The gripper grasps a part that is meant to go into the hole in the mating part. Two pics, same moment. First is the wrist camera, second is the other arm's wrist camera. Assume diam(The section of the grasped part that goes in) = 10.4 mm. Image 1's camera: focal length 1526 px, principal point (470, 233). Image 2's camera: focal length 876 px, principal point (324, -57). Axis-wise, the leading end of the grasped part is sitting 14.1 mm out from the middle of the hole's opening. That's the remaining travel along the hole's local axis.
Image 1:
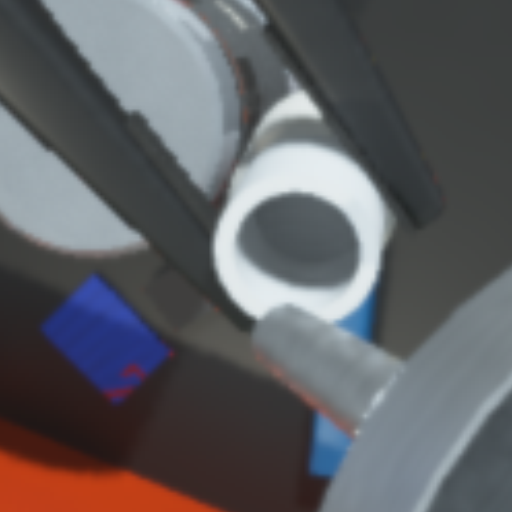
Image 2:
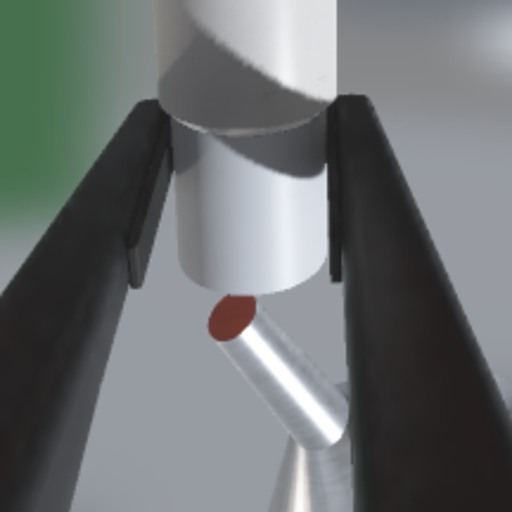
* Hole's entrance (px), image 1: (297, 252)
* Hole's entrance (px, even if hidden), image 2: (253, 249)
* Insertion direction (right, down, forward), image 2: [-0.01, -0.97, -0.23]
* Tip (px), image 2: (232, 315)
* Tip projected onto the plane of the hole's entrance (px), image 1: (295, 298)
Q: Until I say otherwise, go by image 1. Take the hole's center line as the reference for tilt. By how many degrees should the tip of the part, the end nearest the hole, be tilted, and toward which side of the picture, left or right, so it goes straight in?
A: 29° to the right
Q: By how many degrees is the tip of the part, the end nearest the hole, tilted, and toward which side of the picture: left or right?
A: 29° to the left
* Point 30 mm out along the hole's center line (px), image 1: (271, 333)
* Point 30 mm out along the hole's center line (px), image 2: (258, 430)
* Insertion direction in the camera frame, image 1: [-0.01, -0.29, 0.96]
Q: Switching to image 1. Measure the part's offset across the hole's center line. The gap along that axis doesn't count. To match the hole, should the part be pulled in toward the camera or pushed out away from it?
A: Pulled in
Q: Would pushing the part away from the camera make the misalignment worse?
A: Yes
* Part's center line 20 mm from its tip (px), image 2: (292, 385)
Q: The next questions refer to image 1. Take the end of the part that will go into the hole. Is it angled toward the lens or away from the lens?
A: Away from the lens
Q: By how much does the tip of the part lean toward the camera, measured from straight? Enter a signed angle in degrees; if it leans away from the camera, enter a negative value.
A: -11°
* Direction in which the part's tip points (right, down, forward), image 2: [-0.44, -0.77, -0.47]
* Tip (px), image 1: (283, 336)
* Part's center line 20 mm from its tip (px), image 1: (361, 389)
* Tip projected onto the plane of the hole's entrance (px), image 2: (228, 230)
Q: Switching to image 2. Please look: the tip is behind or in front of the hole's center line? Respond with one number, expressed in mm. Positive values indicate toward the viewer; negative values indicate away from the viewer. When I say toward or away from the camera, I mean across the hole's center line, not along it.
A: -5.3
